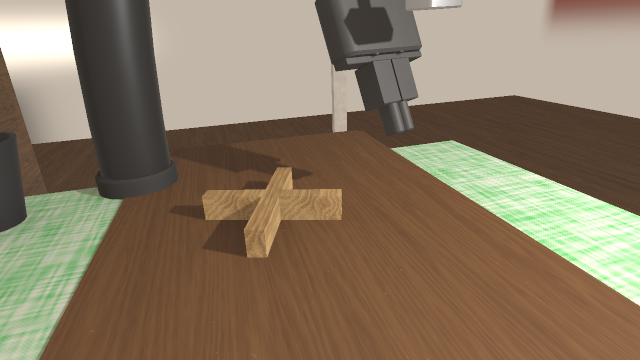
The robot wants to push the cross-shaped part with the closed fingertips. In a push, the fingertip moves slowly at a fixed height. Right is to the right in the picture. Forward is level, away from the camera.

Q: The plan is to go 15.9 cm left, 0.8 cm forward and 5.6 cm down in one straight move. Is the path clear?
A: No
